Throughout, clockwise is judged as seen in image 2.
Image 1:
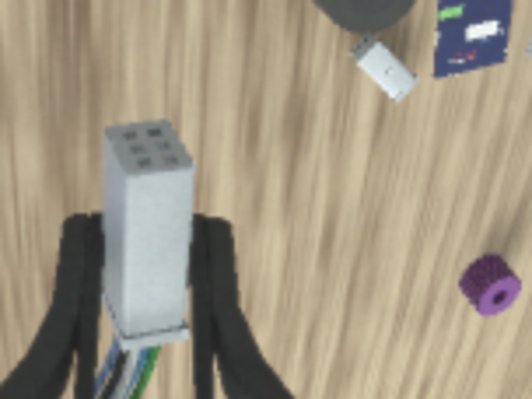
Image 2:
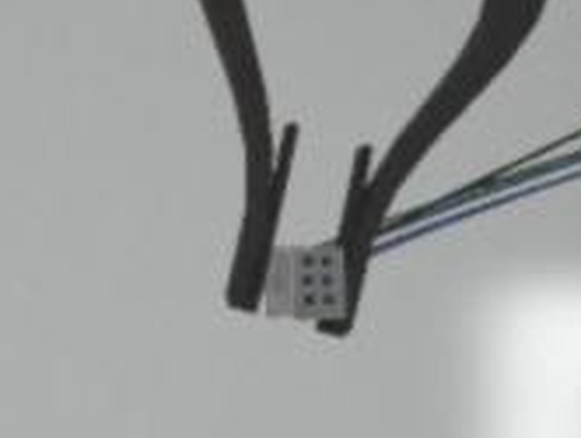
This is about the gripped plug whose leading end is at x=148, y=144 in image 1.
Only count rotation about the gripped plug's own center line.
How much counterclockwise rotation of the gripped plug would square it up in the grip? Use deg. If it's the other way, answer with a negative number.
-17
